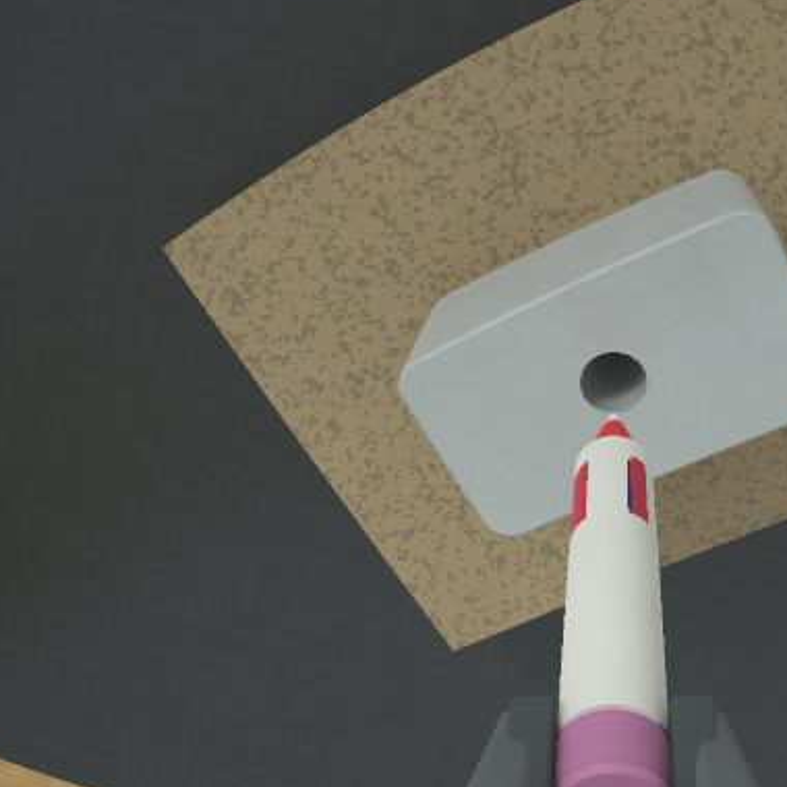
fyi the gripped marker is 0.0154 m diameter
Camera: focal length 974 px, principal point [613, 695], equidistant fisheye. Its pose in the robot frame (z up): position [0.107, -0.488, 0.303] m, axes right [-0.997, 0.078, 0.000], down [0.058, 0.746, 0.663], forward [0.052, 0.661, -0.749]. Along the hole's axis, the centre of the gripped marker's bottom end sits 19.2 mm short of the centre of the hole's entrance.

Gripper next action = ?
It's lined up and straight, so push it straight in.
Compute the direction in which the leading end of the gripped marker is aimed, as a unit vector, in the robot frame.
[0.00, 0.00, -1.00]
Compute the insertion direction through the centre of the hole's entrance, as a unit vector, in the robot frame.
[0.00, 0.00, -1.00]
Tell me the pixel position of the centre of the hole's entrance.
[613, 382]
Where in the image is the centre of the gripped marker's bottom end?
[613, 416]
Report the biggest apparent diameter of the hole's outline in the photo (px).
67 px
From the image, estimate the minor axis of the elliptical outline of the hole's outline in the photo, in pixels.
60 px
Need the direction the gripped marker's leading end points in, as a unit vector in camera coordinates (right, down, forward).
[0.00, -0.66, 0.75]
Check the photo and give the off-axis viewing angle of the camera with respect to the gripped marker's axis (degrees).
25.1°
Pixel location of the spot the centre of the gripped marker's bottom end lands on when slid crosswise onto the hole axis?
[613, 416]
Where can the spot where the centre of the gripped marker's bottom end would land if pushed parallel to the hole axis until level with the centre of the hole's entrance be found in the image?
[613, 382]
